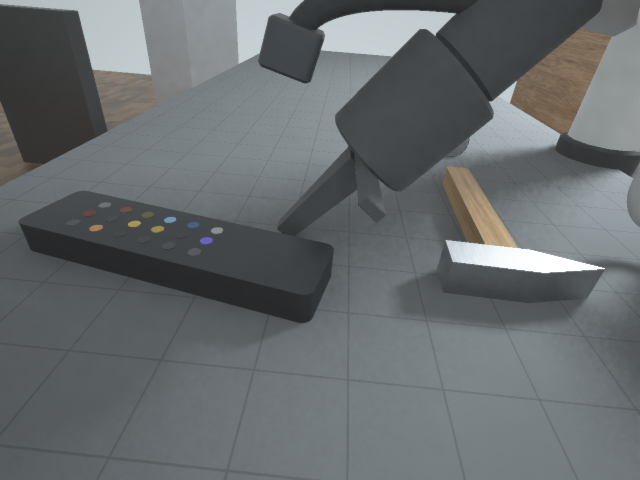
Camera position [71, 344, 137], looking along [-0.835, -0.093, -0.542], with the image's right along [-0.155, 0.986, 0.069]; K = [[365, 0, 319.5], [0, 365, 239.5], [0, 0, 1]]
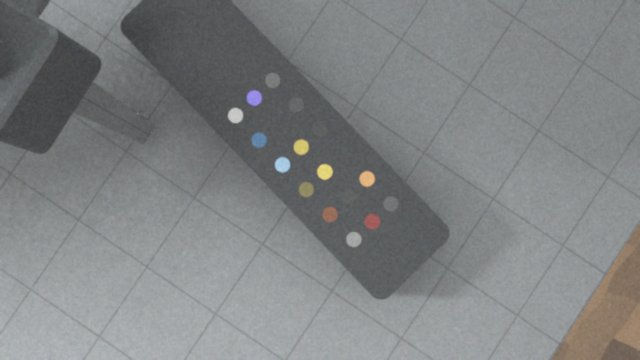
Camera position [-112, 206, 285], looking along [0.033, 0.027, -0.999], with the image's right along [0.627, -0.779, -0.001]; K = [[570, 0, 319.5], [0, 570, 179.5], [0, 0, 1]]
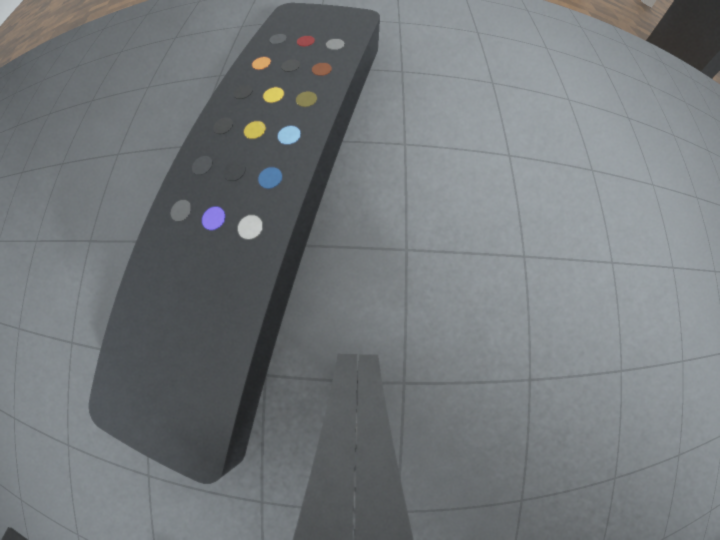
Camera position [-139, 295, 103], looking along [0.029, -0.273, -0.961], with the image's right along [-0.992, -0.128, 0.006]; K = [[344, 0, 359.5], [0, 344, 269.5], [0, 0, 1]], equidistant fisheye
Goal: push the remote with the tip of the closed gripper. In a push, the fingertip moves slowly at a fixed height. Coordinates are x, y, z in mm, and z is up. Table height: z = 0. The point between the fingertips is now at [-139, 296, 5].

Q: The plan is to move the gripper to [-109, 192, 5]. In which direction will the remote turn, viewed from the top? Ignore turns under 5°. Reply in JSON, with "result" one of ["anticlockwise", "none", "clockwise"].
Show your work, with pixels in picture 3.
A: The push goes from [357, 368] to [318, 83].
In picture 3, it goes mostly up.
The center of mass is at [248, 176]. Projected to the push's height, it's at [252, 183].
The push's line passes right of the center of mass.
Pushing up, right of the center of mass, turns it counterclockwise.
Answer: {"result": "anticlockwise"}

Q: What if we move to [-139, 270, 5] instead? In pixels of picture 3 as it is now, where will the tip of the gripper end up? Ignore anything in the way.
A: [368, 280]

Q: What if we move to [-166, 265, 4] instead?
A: [457, 276]

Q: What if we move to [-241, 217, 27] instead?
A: [654, 161]
